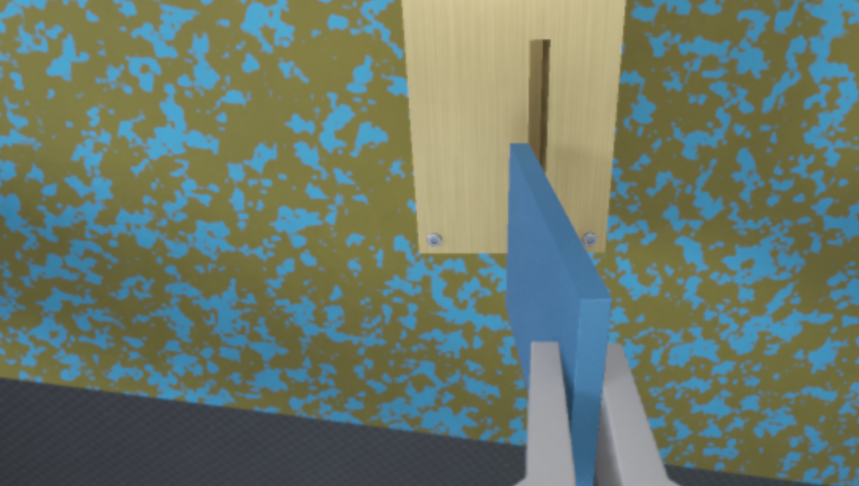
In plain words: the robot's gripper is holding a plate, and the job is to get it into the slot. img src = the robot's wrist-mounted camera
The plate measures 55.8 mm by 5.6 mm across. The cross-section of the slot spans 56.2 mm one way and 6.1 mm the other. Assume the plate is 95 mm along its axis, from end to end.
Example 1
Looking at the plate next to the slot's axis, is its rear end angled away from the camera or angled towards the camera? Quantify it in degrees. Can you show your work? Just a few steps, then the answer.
If it were straight, the plate would be seen about 27° from end-on
It's seen about 25° from end-on
Its rear end leans 27 - 25 = 2° towards the camera, so its leading end points away from the camera
=> towards, 2 degrees

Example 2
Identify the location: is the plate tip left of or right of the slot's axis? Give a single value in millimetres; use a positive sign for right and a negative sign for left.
-9.2

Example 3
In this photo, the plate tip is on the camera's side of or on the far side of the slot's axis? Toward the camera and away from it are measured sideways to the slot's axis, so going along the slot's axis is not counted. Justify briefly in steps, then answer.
Leading end at (516,228), slot at (537,131)
Gap along the axis ≈ 12.6 mm
Pushed straight in, it lands at (515,211)
Its miss has a component of 76.9 px away from the camera
Scale that way ≈ 2.88 px/mm
Offset = 76.9 / 2.88 = 26.7 mm
=> far side

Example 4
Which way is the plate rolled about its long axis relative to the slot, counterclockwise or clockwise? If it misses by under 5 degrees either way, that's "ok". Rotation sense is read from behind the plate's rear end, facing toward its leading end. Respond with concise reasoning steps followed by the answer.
Across its leading end, its midline runs from (507,228) to (525,228)
Matched to the slot, that would run from (507,228) to (525,227)
So it's rolled about 1° clockwise
=> ok

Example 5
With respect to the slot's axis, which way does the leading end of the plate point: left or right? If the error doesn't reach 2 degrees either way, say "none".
left

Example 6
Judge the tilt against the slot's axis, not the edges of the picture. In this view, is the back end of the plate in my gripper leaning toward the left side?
No
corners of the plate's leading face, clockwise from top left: (509,143), (528,142), (522,304), (505,305)
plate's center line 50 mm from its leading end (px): (544,307)
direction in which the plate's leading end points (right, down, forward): [-0.10, -0.44, 0.89]
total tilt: 8 degrees
